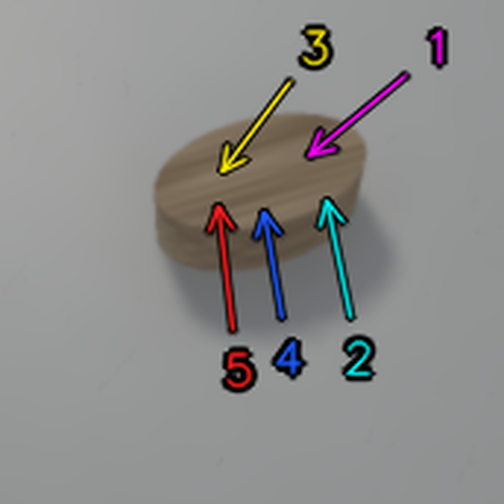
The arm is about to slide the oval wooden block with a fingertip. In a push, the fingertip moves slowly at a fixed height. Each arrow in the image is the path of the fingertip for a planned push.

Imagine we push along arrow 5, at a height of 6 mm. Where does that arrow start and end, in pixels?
From (233, 330) to (218, 206)

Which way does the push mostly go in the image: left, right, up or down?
up

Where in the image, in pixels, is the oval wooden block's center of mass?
(259, 192)

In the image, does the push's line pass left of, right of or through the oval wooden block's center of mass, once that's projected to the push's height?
Left of it

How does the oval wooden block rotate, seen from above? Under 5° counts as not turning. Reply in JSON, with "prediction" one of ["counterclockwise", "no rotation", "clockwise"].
{"prediction": "clockwise"}
